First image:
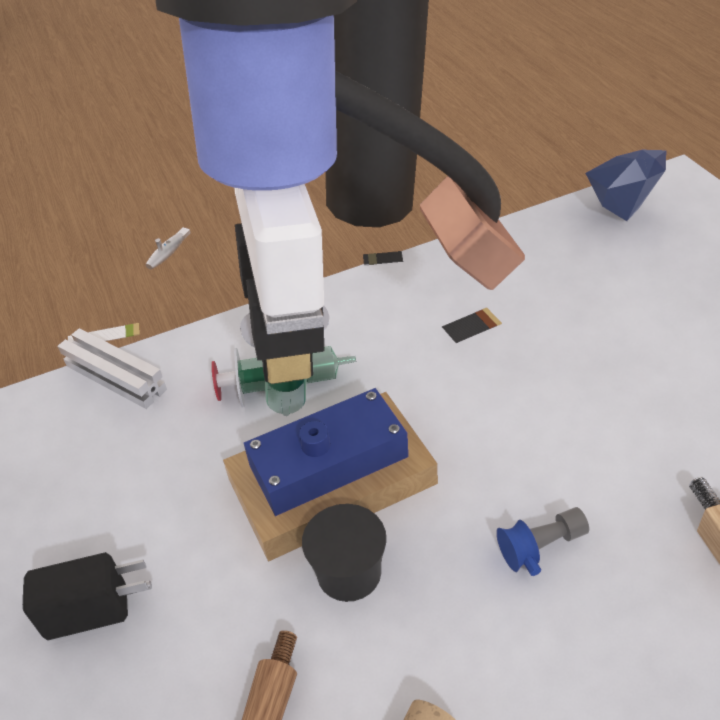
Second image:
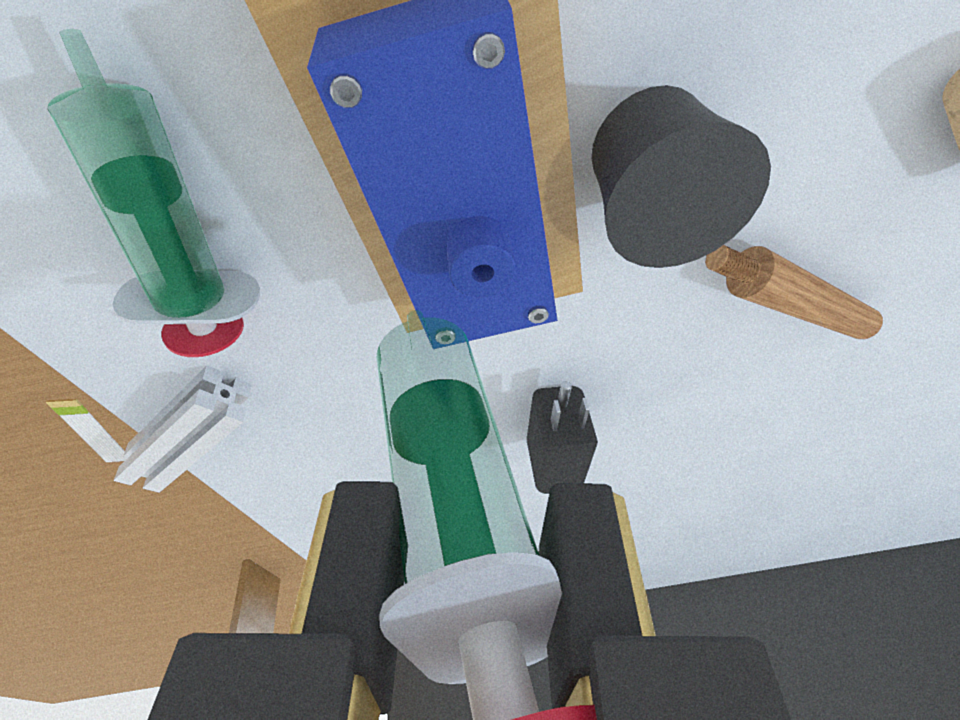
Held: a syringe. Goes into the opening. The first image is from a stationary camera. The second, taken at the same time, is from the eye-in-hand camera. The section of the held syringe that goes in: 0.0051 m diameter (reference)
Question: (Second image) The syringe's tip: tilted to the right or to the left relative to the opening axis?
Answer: left

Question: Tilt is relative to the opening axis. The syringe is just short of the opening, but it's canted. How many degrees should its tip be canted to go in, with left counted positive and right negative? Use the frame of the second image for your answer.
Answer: -7.3°
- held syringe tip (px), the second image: (415, 316)
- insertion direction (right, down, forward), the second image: [-0.11, -0.76, 0.65]
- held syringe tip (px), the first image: (285, 413)
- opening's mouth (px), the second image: (482, 273)

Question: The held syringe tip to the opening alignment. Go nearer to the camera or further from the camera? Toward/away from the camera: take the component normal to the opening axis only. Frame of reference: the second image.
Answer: nearer
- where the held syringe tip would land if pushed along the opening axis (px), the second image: (414, 315)
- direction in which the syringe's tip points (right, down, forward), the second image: [-0.23, -0.67, 0.71]
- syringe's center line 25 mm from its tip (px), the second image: (430, 385)
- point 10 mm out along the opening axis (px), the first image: (311, 420)
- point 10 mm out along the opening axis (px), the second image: (487, 302)

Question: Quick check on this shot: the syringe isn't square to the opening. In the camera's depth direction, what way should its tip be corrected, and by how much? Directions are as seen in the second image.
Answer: Toward the camera, 6.0°

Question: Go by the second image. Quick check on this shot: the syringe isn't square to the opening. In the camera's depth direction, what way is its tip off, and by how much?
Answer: Away from the camera, 6.0°
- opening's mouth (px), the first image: (313, 431)
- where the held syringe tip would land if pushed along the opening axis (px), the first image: (286, 413)

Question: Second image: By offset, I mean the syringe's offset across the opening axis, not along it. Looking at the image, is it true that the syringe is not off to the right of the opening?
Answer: Yes
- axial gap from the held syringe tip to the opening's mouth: 0.4 mm

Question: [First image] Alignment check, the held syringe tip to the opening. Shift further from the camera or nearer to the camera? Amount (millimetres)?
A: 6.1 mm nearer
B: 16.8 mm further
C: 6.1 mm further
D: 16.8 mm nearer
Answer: D

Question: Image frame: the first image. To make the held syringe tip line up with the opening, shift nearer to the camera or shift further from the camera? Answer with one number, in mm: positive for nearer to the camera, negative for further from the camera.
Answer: 16.8
